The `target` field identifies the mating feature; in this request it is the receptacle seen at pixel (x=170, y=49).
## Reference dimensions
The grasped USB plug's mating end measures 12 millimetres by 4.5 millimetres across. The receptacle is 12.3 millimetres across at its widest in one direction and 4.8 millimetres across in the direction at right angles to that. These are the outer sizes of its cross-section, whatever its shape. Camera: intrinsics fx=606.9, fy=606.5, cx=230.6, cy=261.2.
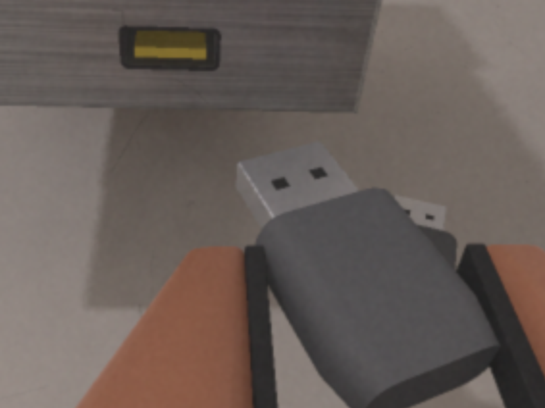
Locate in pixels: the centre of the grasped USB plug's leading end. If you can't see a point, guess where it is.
(277, 163)
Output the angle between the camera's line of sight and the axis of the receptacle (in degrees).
24°
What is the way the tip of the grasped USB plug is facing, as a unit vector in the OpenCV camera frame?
[-0.39, -0.72, 0.57]
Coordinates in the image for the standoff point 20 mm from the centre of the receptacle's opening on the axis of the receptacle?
(166, 127)
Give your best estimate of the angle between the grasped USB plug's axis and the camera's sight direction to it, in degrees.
49°
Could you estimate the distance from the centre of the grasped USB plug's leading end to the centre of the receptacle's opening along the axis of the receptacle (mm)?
13 mm
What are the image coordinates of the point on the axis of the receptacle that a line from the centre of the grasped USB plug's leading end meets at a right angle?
(168, 94)
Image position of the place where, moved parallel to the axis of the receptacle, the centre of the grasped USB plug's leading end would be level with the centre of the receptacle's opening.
(268, 114)
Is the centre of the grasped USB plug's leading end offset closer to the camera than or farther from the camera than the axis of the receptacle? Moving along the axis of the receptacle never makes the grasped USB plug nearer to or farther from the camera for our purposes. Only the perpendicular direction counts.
Farther
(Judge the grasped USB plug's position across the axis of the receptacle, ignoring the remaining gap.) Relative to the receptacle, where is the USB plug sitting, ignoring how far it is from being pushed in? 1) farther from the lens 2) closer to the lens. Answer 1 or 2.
1
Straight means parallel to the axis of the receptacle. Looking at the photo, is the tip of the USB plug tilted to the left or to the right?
To the left.
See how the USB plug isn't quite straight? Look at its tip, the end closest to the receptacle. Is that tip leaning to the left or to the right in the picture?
Left
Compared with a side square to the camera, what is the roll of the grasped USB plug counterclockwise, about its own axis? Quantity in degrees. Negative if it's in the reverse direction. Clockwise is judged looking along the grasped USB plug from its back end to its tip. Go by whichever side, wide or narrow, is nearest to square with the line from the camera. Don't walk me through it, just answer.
-30
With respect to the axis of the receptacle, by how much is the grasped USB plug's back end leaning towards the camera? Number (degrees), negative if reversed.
-9
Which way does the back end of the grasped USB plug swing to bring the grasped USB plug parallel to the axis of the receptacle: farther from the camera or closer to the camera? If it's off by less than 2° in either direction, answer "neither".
Closer
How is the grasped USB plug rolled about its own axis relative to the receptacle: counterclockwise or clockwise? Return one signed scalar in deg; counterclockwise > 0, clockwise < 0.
3
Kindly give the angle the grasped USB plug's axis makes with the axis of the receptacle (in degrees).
21°
